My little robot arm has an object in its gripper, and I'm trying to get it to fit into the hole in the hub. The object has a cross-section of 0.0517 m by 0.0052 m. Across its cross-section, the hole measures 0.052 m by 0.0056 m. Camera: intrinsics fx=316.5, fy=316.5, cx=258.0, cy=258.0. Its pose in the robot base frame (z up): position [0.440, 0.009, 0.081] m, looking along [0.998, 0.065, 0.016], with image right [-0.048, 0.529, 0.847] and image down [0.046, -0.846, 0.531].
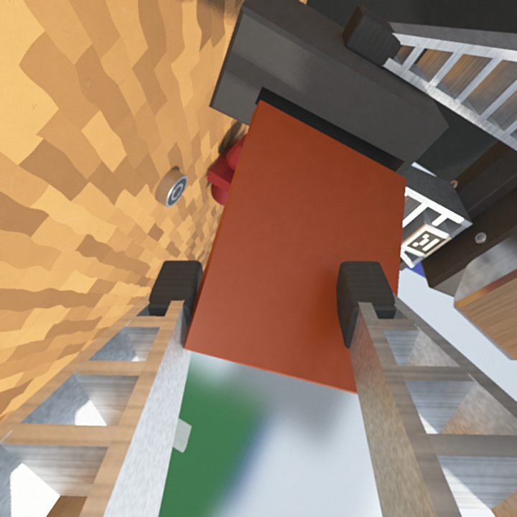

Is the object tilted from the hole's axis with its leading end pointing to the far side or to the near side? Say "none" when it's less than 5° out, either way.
Near side
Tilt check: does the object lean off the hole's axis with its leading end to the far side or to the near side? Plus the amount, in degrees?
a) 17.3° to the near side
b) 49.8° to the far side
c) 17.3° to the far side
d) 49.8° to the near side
a
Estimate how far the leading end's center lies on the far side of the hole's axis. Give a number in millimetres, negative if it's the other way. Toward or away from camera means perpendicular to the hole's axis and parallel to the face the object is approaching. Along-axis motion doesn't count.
0.0
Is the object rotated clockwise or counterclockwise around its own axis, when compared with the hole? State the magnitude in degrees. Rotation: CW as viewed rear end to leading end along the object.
2.3° clockwise
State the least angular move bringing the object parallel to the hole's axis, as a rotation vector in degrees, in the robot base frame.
[-3, -5, -20]
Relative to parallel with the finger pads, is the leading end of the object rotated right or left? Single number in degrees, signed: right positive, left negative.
12.0
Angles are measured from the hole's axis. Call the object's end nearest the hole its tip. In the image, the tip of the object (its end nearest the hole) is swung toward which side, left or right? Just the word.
right
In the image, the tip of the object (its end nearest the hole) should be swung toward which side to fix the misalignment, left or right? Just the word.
left
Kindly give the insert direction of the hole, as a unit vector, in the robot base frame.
[0.61, 0.73, -0.29]
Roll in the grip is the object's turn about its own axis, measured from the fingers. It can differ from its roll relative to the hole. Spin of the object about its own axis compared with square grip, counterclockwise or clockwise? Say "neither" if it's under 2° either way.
Clockwise
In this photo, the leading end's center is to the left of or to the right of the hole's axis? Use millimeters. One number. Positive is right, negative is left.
0.0
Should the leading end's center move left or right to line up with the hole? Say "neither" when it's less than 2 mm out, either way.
neither
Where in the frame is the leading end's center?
x=334, y=146
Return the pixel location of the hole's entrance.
x=333, y=134
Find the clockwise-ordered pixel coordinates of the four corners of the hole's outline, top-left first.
x=262, y=86, x=404, y=161, x=392, y=174, x=254, y=104
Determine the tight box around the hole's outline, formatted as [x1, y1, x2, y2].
[254, 86, 404, 174]
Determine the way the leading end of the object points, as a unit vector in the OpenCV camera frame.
[0.23, -0.91, 0.35]
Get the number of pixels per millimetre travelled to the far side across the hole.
3.0
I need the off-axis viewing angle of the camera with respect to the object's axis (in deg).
48.0
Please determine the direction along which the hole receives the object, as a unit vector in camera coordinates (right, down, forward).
[0.11, -0.75, 0.66]
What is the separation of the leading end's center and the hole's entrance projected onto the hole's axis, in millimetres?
7.7
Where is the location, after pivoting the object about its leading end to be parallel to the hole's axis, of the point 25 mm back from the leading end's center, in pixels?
x=338, y=198
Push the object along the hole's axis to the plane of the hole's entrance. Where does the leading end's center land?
x=333, y=134
